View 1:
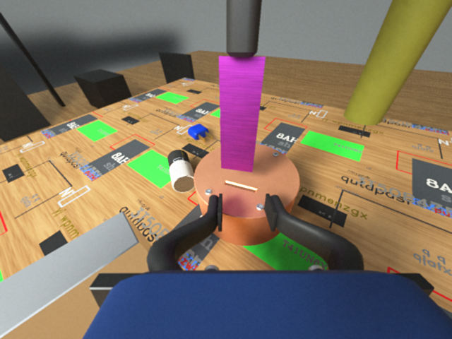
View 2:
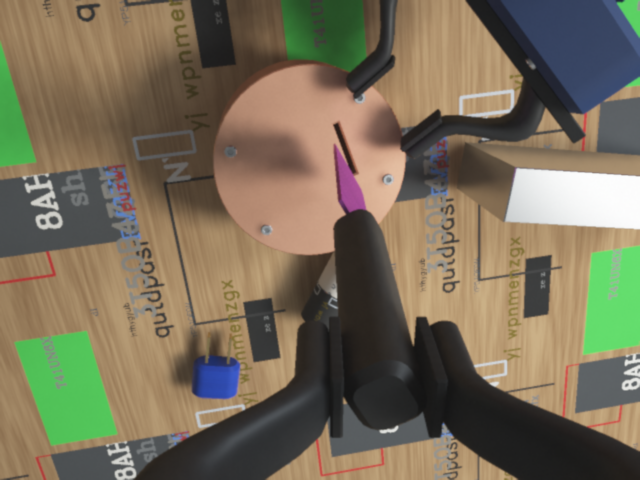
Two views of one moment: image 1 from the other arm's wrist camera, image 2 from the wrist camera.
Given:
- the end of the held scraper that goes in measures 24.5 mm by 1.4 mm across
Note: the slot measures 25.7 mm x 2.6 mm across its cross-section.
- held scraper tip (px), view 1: (236, 170)
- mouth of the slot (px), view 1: (240, 186)
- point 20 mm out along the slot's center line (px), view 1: (240, 168)
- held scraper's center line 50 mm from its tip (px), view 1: (239, 102)
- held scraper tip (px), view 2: (347, 166)
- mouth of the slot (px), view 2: (345, 149)
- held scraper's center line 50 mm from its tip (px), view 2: (354, 205)
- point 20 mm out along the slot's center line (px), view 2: (353, 158)
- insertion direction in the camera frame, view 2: [-0.13, -0.35, 0.93]
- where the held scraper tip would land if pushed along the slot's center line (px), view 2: (342, 159)
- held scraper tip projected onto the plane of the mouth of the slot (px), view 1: (236, 182)

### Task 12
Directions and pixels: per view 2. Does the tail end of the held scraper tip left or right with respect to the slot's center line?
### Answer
left

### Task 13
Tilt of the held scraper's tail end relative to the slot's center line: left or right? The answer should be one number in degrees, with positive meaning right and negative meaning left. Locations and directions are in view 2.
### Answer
-8

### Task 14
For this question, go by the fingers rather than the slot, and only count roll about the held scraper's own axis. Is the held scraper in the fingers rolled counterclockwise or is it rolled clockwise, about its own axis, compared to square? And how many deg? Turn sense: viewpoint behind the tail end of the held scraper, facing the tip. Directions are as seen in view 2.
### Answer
counterclockwise, 30°

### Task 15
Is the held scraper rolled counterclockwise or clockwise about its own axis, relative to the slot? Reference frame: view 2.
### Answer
counterclockwise

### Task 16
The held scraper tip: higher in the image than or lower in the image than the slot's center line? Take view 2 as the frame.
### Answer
lower

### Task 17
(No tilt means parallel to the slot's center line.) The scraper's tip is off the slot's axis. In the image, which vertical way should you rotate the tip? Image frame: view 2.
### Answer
Down
